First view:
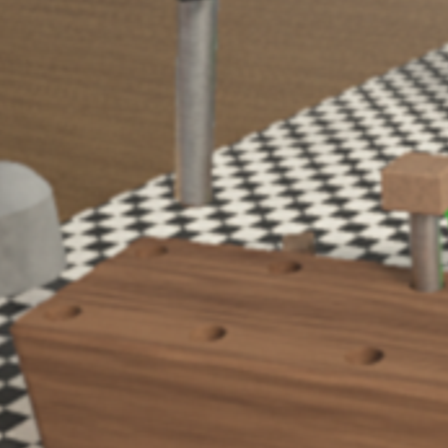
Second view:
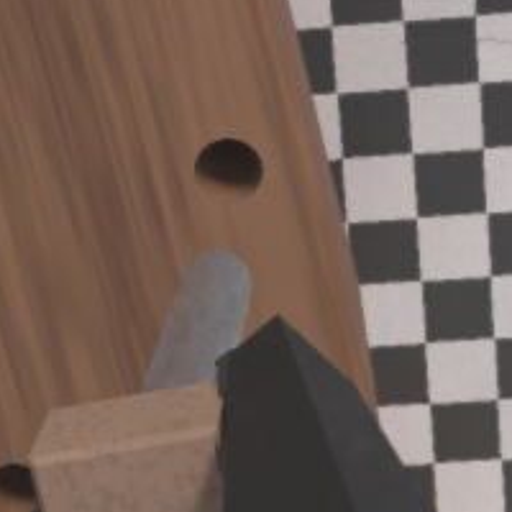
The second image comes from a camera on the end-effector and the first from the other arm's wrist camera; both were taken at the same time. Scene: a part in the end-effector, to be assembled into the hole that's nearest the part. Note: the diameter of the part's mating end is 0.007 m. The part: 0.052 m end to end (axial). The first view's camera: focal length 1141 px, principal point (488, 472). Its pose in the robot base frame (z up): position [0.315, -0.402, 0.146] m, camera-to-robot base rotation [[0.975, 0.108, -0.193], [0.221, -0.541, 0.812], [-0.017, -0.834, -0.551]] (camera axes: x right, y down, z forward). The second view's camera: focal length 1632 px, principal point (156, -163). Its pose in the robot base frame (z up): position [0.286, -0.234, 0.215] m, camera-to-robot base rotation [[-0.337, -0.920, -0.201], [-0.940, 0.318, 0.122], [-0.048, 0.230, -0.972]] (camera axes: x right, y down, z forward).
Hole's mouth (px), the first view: (207, 333)
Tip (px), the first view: (193, 204)
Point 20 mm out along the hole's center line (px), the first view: (192, 242)
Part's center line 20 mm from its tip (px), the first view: (195, 101)
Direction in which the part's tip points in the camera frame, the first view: [-0.17, 0.81, 0.56]
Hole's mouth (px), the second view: (228, 170)
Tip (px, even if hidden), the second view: (217, 280)
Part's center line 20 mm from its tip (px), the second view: (195, 358)
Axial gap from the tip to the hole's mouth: 28 mm
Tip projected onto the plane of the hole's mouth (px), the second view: (220, 161)
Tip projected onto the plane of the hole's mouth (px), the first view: (214, 333)

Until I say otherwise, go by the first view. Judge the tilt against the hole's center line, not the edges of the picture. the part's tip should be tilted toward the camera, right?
yes

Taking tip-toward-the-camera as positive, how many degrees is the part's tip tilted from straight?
-3.7 degrees

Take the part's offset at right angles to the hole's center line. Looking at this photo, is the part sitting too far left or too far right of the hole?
It's sitting too far right.

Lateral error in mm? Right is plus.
1 mm
